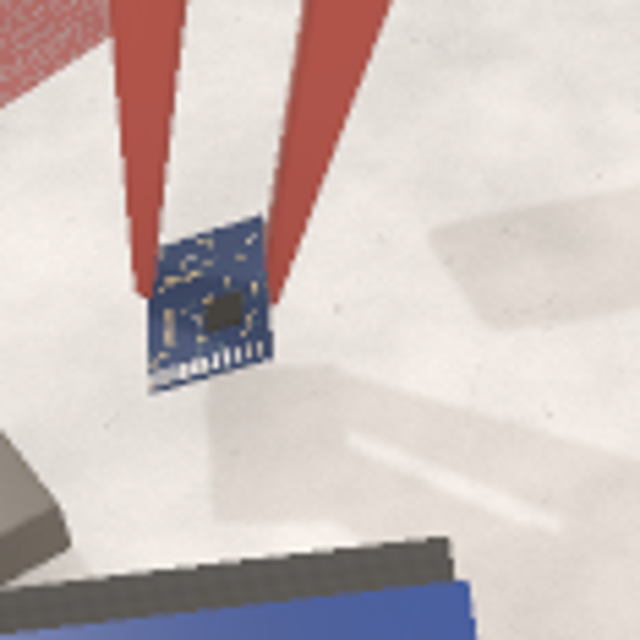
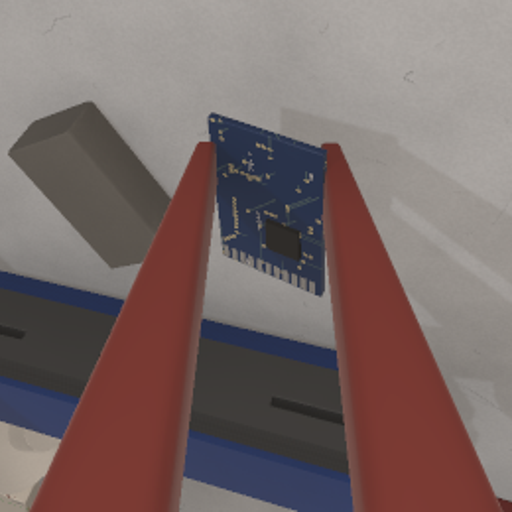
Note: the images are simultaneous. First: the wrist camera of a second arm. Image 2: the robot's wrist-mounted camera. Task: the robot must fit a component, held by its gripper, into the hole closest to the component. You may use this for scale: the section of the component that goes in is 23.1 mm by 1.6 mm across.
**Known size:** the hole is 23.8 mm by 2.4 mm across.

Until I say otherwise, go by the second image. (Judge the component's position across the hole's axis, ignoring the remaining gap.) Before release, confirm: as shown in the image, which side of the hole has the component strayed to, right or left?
Left

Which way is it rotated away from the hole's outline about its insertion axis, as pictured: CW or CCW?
CW

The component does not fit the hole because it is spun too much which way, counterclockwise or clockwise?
clockwise

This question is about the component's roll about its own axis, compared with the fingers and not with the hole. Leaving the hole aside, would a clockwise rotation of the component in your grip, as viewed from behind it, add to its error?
Yes

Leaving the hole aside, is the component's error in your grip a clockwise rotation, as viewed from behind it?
Yes

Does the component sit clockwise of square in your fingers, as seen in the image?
Yes

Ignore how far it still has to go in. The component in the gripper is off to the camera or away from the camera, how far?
Away from the camera, 3.1 mm.

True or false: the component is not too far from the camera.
False
